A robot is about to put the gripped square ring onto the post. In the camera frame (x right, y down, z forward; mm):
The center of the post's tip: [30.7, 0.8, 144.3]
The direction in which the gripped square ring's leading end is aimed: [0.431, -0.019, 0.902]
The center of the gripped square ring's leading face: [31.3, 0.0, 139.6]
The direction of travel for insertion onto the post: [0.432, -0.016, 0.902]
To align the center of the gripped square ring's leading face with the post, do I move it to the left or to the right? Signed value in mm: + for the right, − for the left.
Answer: -2.5
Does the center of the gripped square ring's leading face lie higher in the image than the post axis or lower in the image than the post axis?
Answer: Higher
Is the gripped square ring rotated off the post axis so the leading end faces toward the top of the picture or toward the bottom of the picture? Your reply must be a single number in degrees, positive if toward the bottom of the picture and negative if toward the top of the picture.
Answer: 0
